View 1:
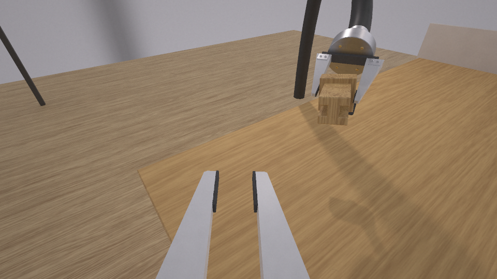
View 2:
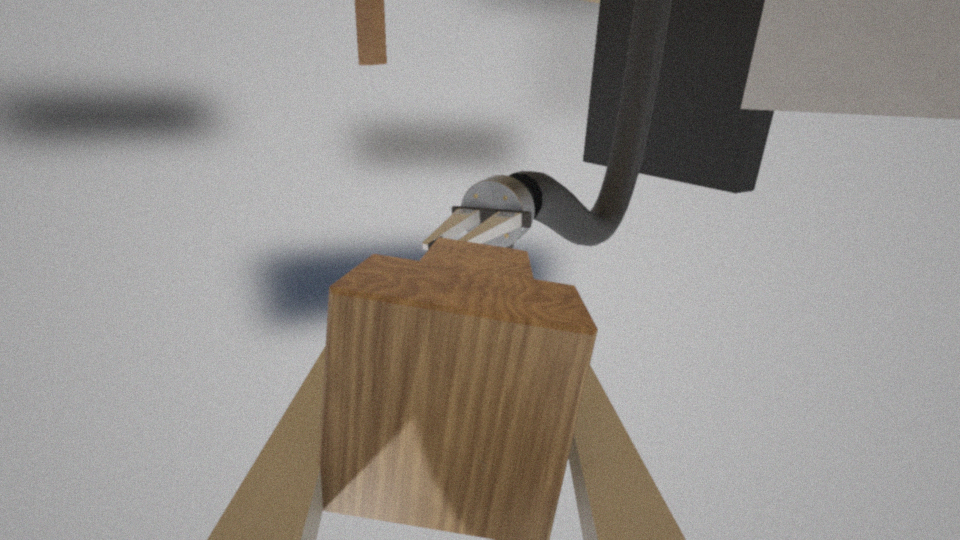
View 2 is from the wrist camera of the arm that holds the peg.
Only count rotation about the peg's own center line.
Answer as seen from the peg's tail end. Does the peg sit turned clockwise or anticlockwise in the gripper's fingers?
Clockwise
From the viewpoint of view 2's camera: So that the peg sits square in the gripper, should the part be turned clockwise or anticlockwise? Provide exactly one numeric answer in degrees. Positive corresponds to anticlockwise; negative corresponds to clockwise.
6.6
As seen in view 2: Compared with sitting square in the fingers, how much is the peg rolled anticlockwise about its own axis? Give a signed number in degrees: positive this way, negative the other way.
-6.6
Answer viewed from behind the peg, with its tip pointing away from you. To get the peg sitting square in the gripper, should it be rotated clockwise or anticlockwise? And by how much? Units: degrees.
6.6° anticlockwise
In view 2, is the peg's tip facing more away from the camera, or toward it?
Away
